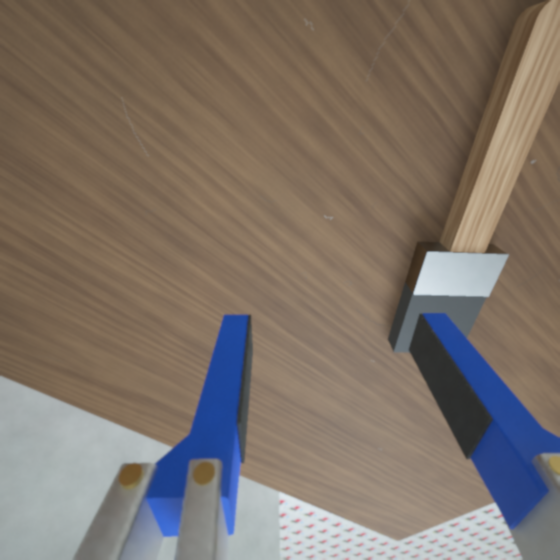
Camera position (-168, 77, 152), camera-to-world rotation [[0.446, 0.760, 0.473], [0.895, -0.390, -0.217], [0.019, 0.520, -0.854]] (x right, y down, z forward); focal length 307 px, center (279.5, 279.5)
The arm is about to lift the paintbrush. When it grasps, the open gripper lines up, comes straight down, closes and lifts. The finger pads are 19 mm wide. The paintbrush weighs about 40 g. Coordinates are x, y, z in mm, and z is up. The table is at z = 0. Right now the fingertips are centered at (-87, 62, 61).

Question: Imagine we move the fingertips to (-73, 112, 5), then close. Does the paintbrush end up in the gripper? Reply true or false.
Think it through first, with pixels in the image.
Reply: Open fingertips: (355, 247) and (472, 246)
Their height above the table: 5 mm
Way in: a finger hits the paintbrush at (481, 253).
Answer: false
